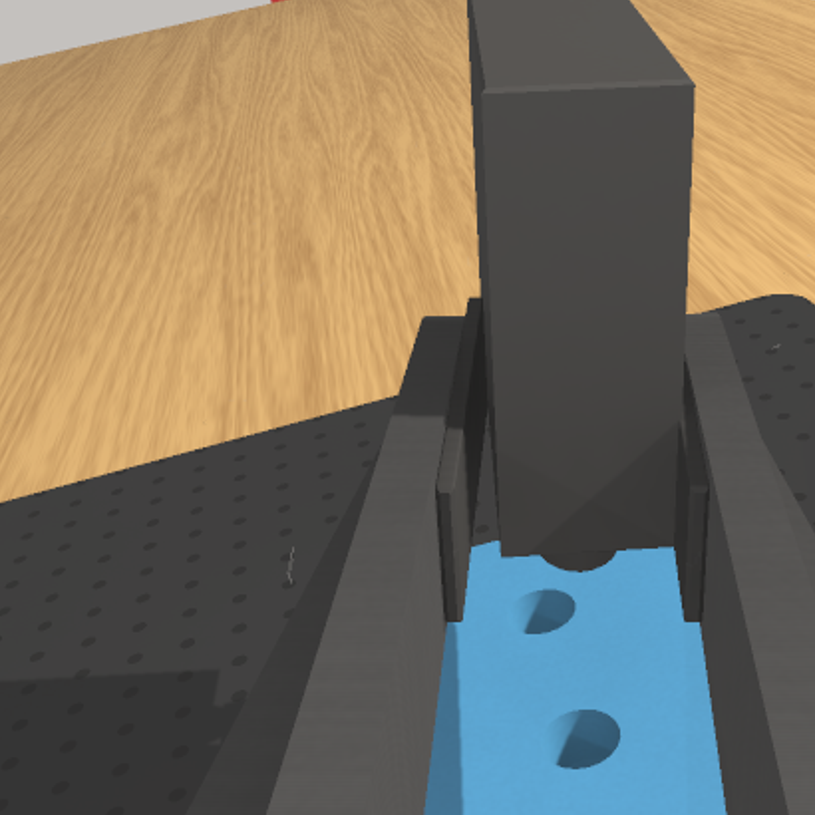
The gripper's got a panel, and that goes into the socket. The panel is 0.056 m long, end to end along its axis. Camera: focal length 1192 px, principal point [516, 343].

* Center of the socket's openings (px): [559, 670]
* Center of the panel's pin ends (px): [566, 489]
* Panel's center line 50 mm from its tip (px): [561, 85]
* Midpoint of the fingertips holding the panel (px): [570, 351]
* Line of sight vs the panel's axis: 56 degrees
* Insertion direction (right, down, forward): [0.19, 0.89, 0.42]
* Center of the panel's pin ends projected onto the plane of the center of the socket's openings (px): [595, 630]
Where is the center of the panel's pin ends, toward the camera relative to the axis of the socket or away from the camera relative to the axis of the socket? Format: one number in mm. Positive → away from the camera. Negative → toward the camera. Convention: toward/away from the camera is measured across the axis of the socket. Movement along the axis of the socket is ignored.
6.0
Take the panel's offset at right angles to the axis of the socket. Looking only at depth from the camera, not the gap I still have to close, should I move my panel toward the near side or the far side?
Toward the near side.
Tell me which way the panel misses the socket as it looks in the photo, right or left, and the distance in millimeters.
Right, 5.6 millimeters
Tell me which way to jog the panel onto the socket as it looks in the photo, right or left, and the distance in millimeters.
Left, 5.6 millimeters
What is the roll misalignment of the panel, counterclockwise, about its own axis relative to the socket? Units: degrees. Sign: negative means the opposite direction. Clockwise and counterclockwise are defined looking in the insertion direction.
-6
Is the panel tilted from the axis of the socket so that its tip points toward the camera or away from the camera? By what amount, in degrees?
Away, 3 degrees
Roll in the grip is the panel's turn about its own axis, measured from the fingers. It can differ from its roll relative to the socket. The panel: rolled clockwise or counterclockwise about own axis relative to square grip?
Counterclockwise
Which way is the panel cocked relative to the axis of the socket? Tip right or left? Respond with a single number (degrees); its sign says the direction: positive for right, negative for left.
-9
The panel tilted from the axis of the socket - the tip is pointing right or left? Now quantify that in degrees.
Left, 9 degrees
